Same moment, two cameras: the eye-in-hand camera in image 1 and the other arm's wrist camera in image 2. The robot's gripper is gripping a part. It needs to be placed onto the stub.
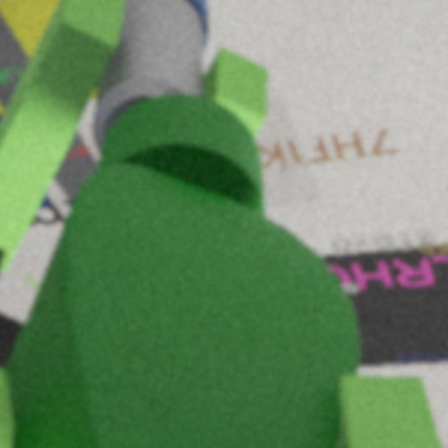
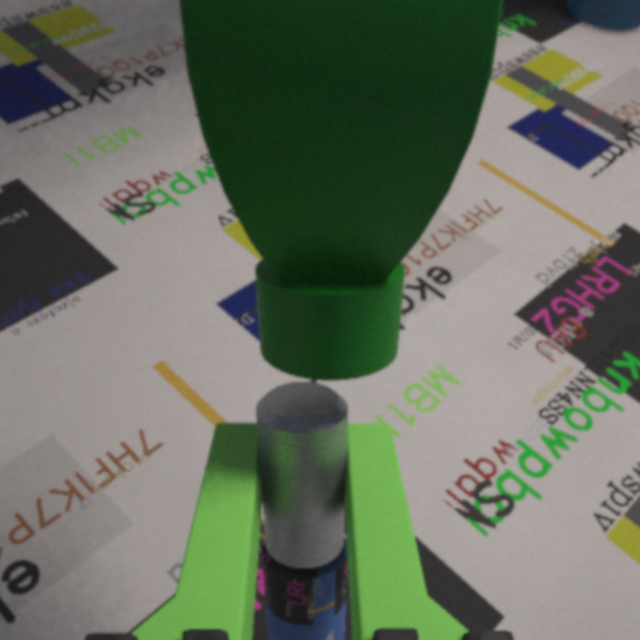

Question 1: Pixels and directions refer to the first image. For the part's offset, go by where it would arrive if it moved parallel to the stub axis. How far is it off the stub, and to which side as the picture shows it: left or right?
5.7 mm to the right
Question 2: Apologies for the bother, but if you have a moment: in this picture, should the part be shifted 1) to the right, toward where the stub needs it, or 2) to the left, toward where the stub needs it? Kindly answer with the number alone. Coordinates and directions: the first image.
2
